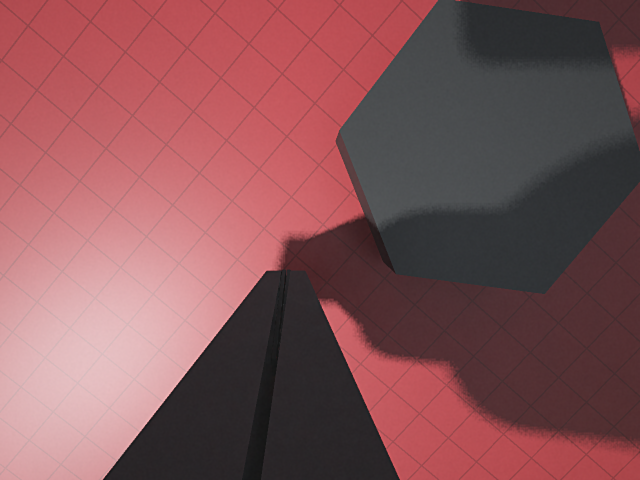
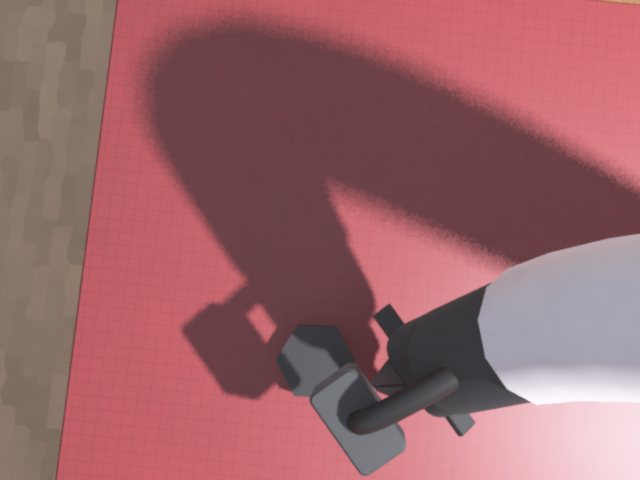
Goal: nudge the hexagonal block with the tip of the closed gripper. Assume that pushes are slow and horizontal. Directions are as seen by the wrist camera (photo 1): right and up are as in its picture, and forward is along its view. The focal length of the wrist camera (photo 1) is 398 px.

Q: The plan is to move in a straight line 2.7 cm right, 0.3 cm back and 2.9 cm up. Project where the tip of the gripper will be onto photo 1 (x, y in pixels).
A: (421, 132)

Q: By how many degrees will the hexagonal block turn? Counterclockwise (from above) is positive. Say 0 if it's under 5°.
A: -18

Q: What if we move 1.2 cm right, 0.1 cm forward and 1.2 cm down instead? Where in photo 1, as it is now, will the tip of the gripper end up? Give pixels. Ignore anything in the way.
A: (345, 333)
